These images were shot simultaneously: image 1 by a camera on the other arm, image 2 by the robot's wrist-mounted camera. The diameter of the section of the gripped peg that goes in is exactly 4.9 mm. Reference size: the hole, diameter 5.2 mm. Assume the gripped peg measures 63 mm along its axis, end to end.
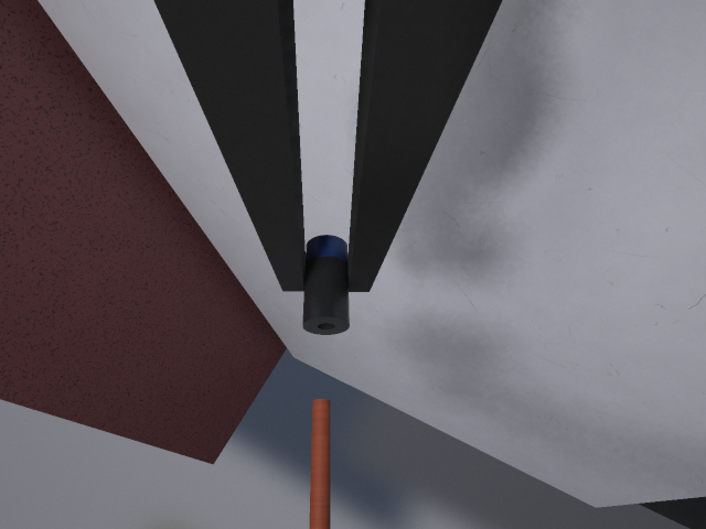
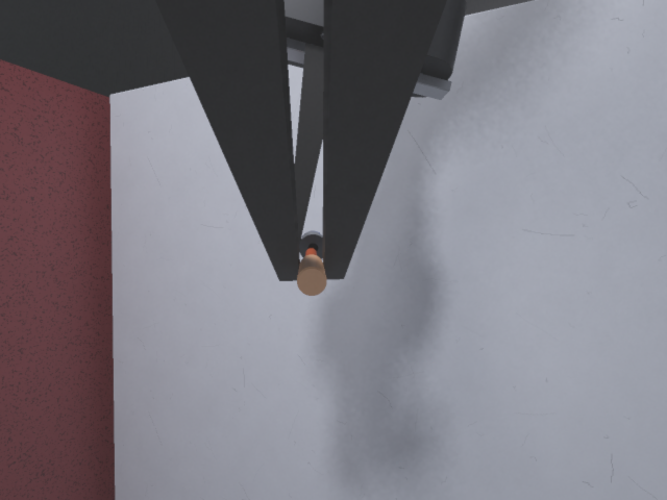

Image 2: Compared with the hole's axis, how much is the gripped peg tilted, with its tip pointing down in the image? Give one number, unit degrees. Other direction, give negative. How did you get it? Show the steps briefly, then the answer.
Tip at (311, 253)
50 mm back along its center line: (311, 273)
If it were straight, that would be at (311, 273)
The difference has a component of 0.1 px up in the image
At about 3.15 px/mm, that's 0.1 / 3.15 = 0.0 mm
Its rear end leans asin(0.0 / 50) = 0° that way
So: 0
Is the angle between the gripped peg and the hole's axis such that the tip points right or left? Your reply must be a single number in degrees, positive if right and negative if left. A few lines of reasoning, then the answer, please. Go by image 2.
Tip at (311, 253)
50 mm back along its center line: (311, 273)
If it were straight, that would be at (311, 273)
The difference has a component of 0.0 px right
At about 3.2 px/mm, that's 0.0 / 3.2 = 0.0 mm
Its rear end leans asin(0.0 / 50) = 0° that way
So: 0
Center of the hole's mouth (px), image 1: (326, 326)
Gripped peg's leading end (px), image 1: (321, 401)
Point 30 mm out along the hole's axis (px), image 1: (325, 432)
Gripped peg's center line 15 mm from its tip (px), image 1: (320, 462)
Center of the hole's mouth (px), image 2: (313, 248)
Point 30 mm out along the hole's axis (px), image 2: (313, 255)
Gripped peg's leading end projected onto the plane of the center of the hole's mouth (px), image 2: (311, 248)
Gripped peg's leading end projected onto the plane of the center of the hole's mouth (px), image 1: (322, 326)
